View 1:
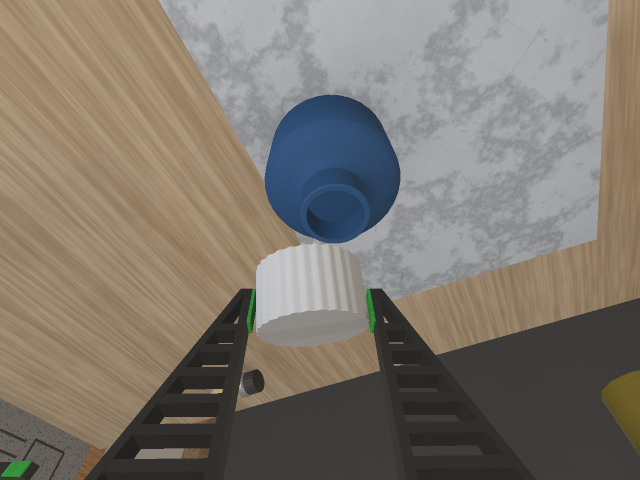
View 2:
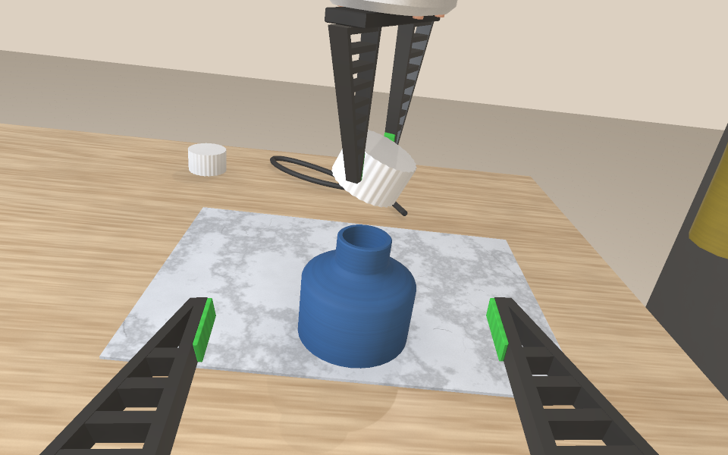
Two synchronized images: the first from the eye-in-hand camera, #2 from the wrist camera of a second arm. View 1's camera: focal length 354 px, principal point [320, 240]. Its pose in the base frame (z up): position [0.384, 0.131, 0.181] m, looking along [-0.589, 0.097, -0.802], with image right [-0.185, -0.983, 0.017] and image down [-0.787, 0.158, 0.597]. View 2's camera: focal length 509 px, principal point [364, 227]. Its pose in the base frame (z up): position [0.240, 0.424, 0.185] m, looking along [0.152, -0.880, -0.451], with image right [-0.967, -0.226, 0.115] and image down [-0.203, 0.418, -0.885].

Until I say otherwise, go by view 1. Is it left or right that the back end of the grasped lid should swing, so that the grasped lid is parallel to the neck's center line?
left
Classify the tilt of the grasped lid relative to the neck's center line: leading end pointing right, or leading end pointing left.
left
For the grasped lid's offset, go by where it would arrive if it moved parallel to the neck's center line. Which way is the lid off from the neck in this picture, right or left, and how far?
Left, 13 mm
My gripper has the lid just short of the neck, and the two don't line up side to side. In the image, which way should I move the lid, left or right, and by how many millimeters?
Right, 13 mm
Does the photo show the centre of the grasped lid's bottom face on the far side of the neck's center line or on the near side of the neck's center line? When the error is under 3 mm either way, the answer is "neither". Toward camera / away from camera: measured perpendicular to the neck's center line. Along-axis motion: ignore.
neither
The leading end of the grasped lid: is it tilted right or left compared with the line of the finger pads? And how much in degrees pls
left, 5°
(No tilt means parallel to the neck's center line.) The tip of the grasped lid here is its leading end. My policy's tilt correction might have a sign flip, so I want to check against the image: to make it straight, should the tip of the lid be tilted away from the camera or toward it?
The tip should be tilted away from the camera.
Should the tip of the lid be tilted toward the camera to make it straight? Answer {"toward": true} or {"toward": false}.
{"toward": false}
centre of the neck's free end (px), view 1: [335, 216]
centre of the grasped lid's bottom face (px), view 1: [308, 270]
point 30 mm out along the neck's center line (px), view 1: [339, 254]
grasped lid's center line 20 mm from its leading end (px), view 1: [312, 318]
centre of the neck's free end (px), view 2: [365, 236]
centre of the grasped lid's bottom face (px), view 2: [363, 184]
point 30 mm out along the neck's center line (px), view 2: [370, 193]
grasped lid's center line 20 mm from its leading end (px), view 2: [380, 156]
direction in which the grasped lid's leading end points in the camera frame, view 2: [-0.47, 0.75, 0.46]
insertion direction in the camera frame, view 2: [-0.12, 0.89, 0.45]
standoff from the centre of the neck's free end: 41 mm
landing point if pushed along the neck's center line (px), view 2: [356, 244]
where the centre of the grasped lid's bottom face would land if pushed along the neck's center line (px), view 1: [309, 216]
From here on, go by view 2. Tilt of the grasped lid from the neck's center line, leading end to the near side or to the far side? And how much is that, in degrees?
far side, 3°
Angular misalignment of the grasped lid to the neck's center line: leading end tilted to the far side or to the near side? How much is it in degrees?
far side, 3°
